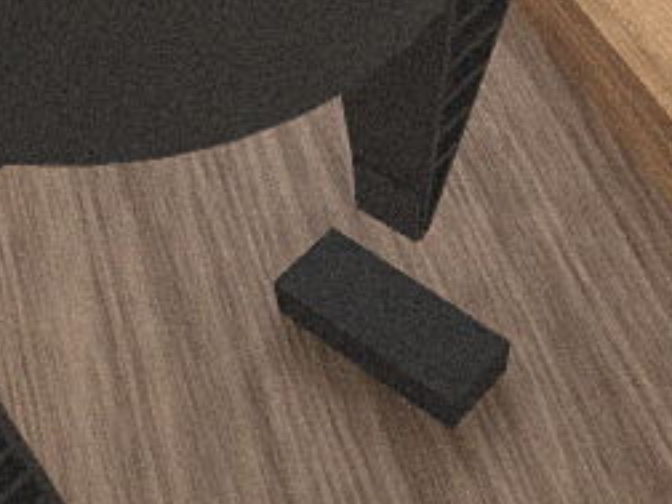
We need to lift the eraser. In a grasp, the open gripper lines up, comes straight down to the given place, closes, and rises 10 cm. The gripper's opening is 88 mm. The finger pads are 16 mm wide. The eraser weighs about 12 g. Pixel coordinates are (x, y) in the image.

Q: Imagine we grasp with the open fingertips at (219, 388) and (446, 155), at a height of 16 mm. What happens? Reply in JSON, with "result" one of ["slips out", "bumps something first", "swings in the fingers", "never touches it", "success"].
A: {"result": "never touches it"}
